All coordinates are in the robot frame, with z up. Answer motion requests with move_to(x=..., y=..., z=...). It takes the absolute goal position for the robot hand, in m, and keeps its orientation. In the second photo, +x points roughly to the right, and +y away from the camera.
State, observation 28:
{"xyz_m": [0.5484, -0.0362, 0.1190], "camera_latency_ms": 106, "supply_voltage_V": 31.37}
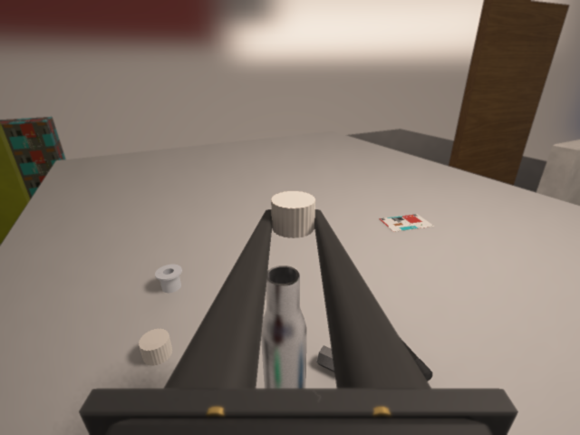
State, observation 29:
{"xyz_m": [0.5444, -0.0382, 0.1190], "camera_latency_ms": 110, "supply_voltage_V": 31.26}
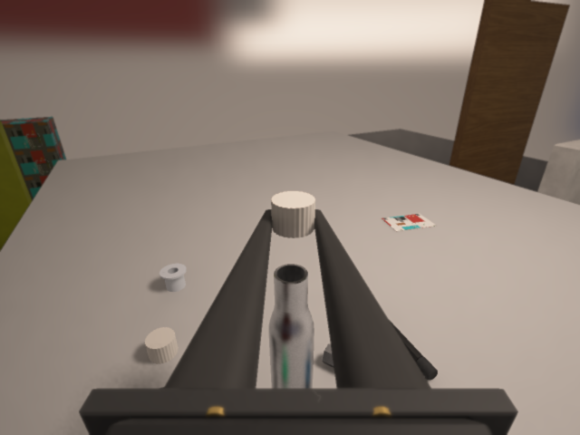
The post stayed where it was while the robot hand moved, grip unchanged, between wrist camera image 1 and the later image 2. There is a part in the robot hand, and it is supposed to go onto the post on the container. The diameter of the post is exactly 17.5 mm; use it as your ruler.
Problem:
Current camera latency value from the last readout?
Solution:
110 ms
